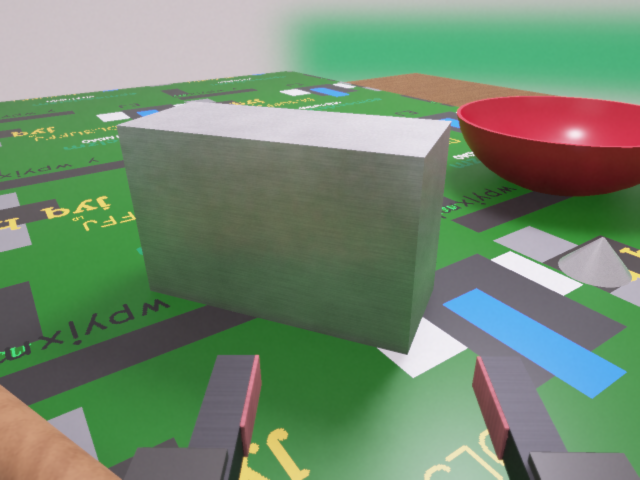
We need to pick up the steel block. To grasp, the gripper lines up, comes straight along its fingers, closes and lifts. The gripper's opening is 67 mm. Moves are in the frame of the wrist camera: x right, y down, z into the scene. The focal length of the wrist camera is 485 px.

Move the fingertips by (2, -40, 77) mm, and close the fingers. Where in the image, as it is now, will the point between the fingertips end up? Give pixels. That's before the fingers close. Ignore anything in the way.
(356, 241)

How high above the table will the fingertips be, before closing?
50 mm

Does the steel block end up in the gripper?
No.
